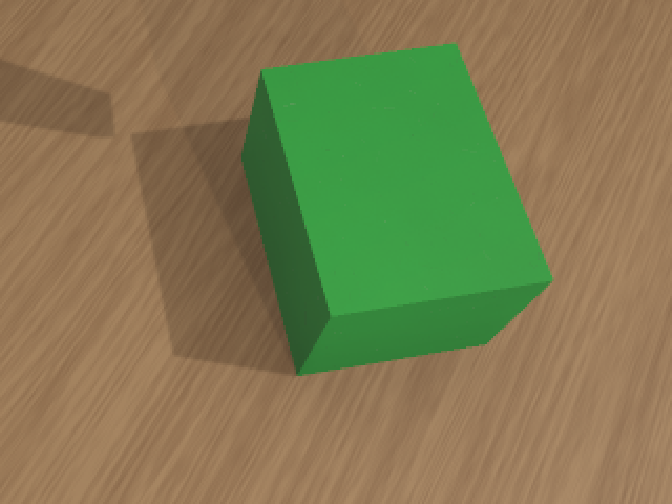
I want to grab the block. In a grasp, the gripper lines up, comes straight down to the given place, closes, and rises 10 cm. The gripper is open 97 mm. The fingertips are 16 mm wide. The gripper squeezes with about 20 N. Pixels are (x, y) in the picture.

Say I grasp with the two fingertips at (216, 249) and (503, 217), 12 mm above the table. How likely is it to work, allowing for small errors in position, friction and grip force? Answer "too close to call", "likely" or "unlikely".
likely
